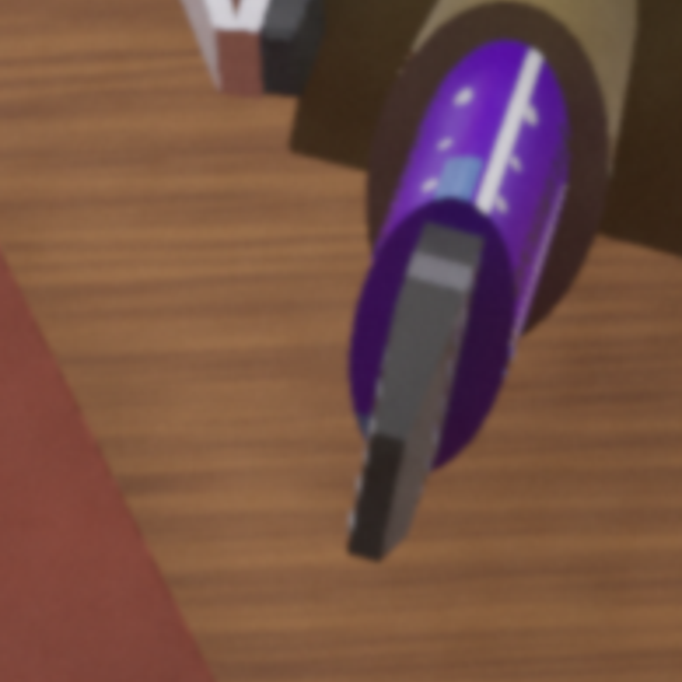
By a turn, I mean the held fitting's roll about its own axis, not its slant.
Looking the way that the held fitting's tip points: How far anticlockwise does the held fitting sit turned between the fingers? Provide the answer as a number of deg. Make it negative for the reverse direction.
11.2

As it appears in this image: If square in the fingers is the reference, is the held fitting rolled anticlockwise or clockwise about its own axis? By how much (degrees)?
11.2 degrees clockwise

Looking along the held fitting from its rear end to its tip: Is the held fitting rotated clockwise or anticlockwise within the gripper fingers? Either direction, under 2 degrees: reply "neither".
anticlockwise

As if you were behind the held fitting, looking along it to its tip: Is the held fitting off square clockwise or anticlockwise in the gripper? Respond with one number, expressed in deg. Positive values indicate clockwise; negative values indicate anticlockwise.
-11.2

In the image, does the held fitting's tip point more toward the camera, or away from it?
toward
